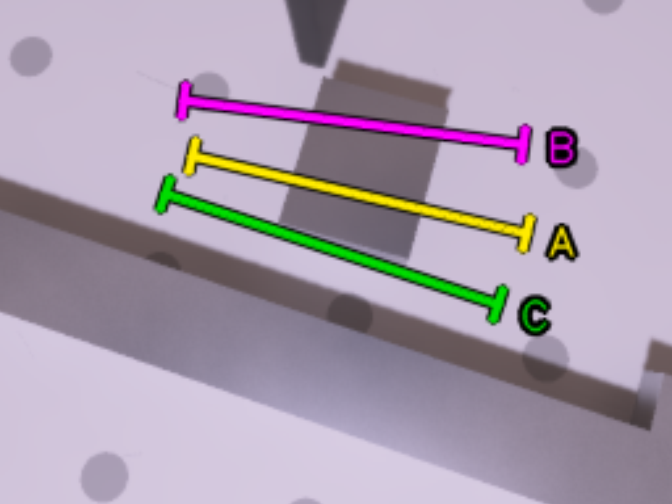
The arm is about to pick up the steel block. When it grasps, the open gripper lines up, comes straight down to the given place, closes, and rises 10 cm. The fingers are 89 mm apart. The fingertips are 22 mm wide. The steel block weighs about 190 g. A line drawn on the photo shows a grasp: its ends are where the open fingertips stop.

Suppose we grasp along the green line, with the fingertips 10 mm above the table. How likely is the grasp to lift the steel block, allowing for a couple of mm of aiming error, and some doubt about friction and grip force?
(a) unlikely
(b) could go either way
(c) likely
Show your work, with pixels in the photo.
Open fingertips: (165, 194) and (498, 304)
Way in: clear.
The fingers overlap it by 9 mm from their tips.
Width at the pads: 32 mm
Once gripped, the pads press on it head-on.
Weight: about 190 g
Center of mass: (365, 173), 17 mm horizontally from the middle of where it's gripped
The pads can hold that.
Answer: c
